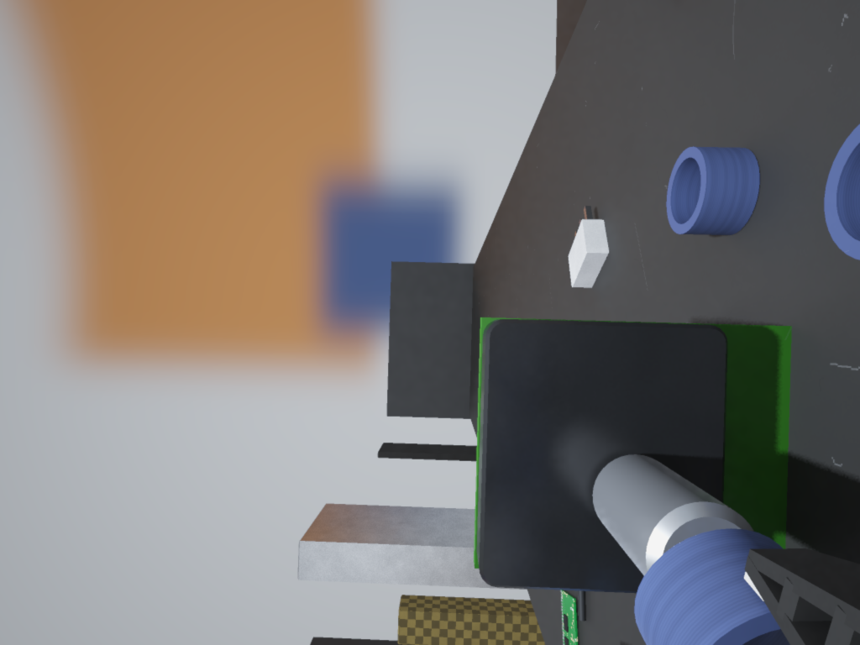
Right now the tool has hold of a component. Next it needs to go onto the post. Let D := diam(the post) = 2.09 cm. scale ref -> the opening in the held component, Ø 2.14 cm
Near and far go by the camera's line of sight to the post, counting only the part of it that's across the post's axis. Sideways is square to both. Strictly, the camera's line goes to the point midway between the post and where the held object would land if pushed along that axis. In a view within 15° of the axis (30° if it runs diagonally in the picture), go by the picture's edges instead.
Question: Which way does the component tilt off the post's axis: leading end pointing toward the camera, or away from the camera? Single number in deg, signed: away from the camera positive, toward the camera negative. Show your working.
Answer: If it were straight, the component would be seen about 36° from end-on
It's seen about 51° from end-on
Its back end leans 51 - 36 = 15° away from the camera, so its leading end points toward the camera
Answer: -15
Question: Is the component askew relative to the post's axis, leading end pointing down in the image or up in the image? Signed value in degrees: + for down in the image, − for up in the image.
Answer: -8
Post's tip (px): (709, 563)
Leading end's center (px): (714, 596)
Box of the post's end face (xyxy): [661, 517, 756, 610]
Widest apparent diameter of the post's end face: 96 px
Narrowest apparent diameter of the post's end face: 93 px
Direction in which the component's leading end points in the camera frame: [-0.05, -0.28, 0.96]
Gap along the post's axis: 4.1 mm
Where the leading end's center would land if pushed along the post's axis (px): (702, 584)
